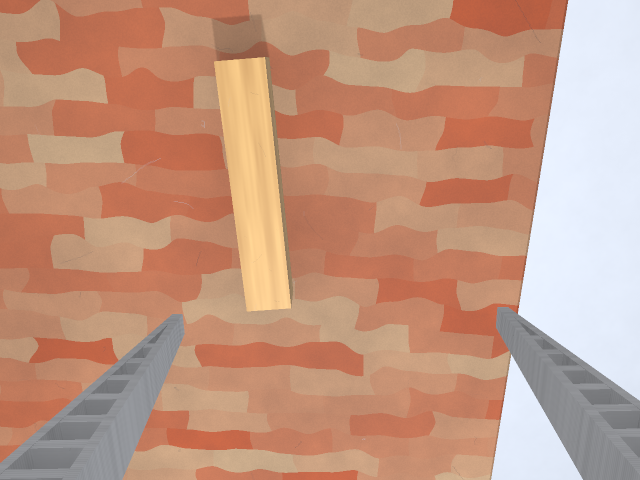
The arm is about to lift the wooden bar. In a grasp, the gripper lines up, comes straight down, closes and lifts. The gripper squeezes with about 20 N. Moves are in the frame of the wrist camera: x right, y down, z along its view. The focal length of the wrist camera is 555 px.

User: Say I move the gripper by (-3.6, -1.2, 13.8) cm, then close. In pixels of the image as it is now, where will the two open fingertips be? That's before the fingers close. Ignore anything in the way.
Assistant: (179, 266) and (354, 262)

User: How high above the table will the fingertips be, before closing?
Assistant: 3.0 cm

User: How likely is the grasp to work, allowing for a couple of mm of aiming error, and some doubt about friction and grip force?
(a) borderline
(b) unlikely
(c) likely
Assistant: b

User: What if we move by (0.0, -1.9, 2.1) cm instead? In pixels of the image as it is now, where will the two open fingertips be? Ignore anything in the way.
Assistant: (198, 262) and (477, 255)

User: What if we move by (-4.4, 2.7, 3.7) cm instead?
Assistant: (91, 380) and (349, 375)

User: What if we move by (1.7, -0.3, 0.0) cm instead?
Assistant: (238, 315) and (551, 308)

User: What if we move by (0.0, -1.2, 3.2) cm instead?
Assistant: (204, 279) and (469, 274)

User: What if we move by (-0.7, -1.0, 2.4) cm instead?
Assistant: (180, 285) and (454, 279)

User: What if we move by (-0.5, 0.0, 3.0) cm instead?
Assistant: (190, 311) and (457, 305)

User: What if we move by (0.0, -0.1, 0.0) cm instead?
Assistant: (183, 321) and (496, 314)

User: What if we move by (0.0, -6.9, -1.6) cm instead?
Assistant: (169, 94) and (514, 85)
